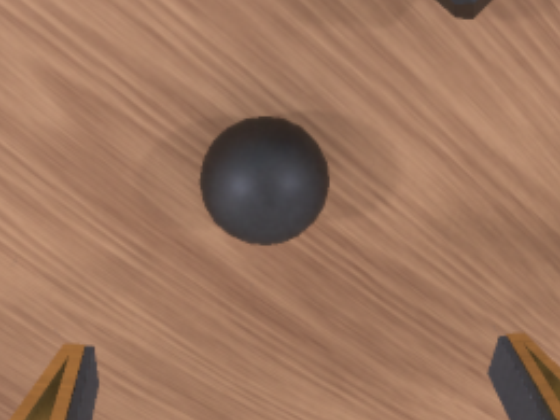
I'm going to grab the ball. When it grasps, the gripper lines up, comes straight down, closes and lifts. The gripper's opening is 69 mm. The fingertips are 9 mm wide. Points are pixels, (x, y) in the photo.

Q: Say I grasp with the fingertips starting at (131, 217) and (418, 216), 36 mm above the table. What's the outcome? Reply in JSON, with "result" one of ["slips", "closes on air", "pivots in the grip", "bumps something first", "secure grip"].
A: {"result": "closes on air"}
